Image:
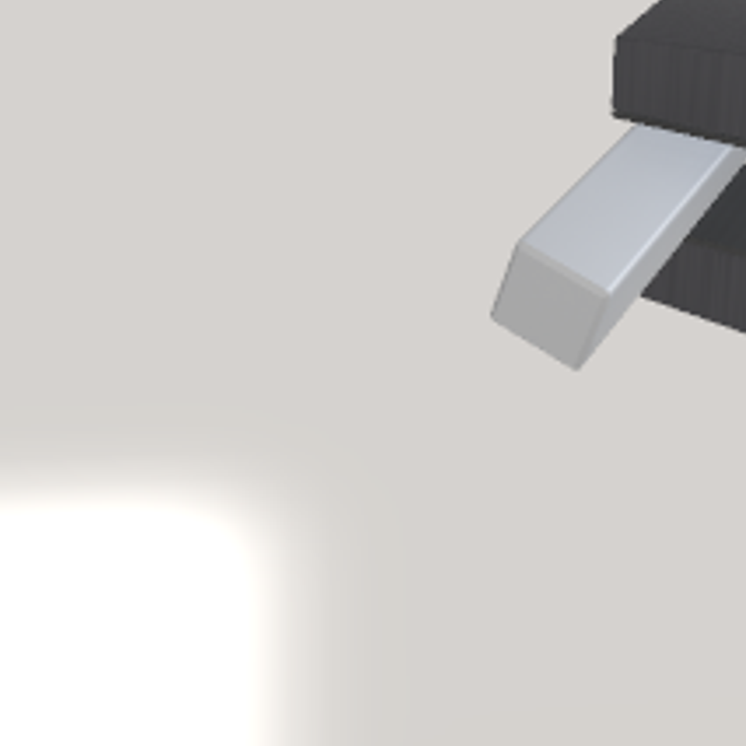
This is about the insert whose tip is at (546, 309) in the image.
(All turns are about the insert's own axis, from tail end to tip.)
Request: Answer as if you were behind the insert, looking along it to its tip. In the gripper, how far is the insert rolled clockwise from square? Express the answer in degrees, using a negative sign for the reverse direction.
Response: -18

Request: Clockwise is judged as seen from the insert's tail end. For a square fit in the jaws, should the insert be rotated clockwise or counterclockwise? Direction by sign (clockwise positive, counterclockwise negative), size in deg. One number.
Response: 18

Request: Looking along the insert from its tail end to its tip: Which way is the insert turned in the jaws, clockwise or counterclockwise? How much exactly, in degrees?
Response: 18° counterclockwise

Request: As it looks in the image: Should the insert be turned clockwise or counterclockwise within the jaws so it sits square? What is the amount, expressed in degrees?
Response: 18° counterclockwise
